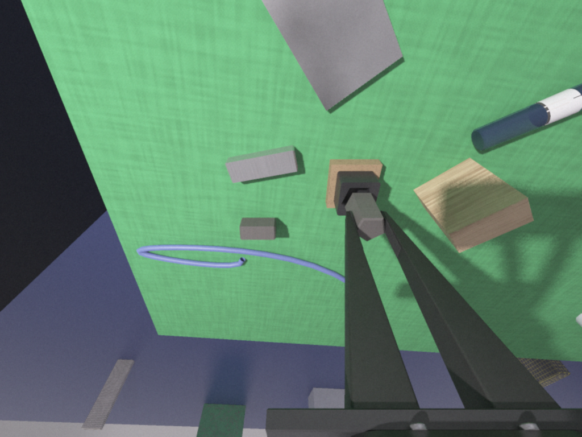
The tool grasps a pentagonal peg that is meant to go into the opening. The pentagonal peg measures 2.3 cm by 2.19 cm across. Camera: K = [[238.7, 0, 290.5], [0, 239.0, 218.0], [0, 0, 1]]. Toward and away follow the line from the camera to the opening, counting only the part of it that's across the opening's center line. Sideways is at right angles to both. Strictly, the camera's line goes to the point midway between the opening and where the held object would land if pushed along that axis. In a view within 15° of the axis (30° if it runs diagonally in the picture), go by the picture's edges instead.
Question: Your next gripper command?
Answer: It's lined up and straight, so guide it straight in.

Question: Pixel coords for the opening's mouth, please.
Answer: (357, 199)

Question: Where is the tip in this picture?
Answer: (359, 202)

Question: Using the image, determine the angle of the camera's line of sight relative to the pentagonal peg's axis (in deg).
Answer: 37°

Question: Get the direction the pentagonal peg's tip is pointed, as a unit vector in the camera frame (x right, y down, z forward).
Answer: [0.00, -0.61, 0.79]

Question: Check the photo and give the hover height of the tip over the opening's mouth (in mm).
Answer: 3.7 mm

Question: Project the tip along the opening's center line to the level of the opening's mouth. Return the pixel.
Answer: (358, 199)

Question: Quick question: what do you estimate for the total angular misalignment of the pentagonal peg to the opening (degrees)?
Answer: 0°
